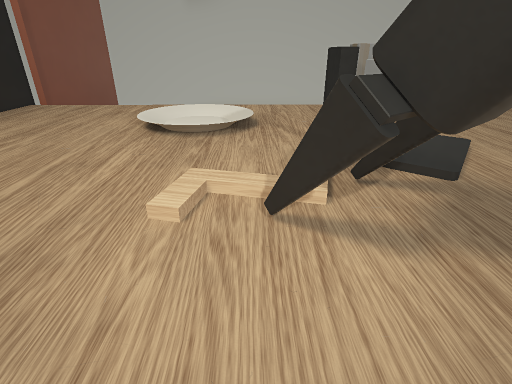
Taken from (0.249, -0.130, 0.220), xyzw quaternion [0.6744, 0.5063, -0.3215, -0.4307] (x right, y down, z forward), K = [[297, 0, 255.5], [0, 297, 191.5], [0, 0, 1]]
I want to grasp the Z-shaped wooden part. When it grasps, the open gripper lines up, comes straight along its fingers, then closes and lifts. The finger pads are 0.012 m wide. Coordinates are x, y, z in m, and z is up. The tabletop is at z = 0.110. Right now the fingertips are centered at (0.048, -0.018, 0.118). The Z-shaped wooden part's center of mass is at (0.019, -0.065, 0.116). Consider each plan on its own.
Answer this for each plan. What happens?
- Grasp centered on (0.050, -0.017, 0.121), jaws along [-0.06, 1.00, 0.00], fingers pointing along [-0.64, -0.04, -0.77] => It slips out of the fingers as they lift.
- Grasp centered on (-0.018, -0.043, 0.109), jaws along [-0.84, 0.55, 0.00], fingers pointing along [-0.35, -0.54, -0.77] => A finger hits the Z-shaped wooden part on the way in.
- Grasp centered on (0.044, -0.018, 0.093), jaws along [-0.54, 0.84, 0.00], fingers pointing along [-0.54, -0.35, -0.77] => A finger hits the table on the way in.
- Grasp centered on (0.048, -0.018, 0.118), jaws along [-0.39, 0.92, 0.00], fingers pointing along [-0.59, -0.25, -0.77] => A finger catches its edge, and pushes it aside.
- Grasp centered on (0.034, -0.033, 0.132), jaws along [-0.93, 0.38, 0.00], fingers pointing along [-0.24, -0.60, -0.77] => The fingers miss it, and close on air.
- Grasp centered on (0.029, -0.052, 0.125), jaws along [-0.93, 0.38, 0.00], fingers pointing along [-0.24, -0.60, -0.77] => The fingers miss it, and close on air.
